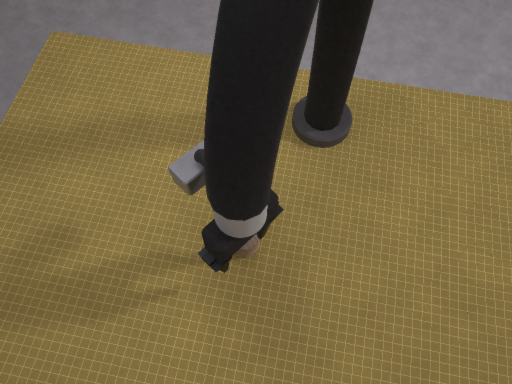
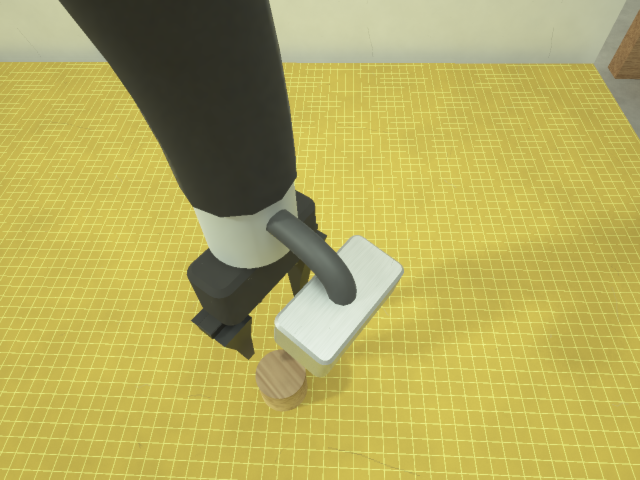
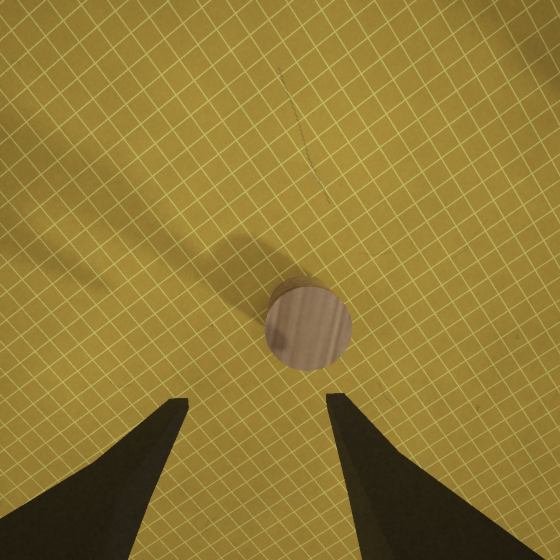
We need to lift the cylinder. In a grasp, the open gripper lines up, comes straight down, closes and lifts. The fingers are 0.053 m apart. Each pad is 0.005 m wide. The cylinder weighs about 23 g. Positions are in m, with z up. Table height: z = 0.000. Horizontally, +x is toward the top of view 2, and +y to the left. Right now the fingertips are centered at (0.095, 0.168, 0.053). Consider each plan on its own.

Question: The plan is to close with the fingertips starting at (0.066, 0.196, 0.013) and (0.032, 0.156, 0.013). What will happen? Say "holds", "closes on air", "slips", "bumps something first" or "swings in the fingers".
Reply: slips

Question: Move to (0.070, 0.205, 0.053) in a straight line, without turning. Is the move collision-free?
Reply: Yes.

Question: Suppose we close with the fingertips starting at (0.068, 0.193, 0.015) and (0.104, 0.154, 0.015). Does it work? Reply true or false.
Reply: false

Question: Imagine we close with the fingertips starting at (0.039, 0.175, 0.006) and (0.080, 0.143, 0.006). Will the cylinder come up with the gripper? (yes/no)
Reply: yes

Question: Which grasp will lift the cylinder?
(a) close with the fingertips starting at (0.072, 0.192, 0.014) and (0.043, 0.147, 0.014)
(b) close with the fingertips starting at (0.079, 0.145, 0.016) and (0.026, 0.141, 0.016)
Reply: (a)
